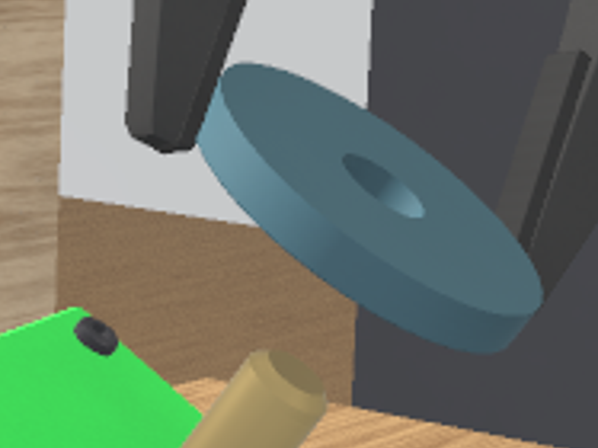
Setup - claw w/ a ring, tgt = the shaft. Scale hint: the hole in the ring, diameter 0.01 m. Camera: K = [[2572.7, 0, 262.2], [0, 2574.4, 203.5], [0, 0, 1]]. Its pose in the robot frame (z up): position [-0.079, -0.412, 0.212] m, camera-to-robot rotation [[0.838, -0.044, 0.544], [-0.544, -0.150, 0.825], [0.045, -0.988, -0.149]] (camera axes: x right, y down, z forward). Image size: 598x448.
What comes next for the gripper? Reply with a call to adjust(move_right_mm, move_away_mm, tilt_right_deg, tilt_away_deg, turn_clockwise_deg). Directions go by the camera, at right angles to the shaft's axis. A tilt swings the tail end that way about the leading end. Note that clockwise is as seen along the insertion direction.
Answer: adjust(4.3, -11.8, 0, 0, 0)

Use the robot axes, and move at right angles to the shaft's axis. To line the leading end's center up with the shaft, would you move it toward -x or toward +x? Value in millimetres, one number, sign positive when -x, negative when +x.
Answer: 5.8

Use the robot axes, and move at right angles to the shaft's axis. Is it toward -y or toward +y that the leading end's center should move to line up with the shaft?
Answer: -y

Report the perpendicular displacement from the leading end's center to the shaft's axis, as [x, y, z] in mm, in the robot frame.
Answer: [-5.8, -10.6, -3.5]

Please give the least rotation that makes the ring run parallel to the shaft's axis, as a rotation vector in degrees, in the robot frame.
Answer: [0, 0, 0]

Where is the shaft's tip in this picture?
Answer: (296, 372)

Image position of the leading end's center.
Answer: (354, 224)

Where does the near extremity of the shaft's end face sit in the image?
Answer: (289, 382)

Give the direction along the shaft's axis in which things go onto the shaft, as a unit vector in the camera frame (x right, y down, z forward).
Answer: [-0.56, 0.76, 0.32]

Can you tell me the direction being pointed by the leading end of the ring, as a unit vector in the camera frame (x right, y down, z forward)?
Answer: [-0.56, 0.76, 0.32]

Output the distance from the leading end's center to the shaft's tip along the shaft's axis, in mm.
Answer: 11.8 mm

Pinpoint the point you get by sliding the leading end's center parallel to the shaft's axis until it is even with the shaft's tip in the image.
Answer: (287, 313)

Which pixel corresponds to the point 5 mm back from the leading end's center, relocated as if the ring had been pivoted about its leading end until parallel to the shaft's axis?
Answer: (382, 186)

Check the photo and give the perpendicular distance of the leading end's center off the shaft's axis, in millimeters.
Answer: 12.5 mm
